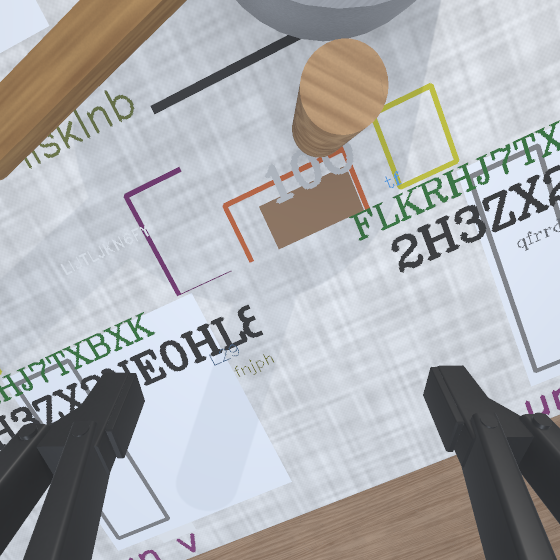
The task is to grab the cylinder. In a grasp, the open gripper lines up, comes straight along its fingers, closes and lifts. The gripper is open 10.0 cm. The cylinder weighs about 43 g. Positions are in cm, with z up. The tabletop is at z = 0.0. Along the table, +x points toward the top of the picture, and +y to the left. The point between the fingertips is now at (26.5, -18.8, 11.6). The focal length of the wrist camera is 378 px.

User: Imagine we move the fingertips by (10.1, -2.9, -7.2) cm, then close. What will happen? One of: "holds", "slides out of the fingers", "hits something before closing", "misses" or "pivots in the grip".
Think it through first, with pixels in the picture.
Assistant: Open fingertips: (239, 119) and (448, 114)
Their height above the table: 4.4 cm
Way in: clear.
The fingers overlap it by 4.5 cm from their tips.
Width at the pads: 3.2 cm
Once gripped, the pads press on it head-on.
Weight: about 43 g
Center of mass: (328, 113)
The pads can hold that.
Answer: holds
